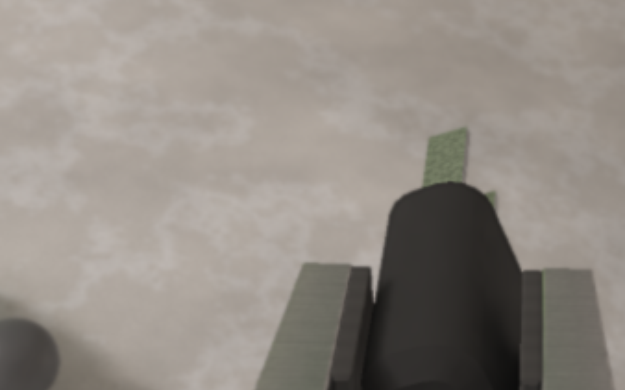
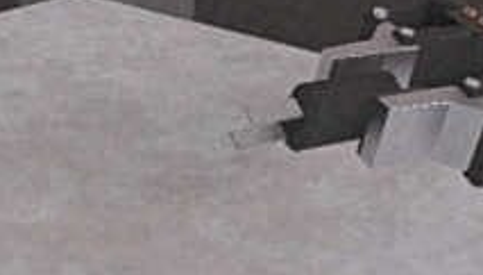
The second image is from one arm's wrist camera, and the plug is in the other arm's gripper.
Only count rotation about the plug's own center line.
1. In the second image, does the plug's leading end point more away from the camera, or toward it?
Toward
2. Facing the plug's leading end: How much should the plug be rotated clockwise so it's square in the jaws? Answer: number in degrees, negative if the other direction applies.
-20
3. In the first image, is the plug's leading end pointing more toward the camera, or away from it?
Away
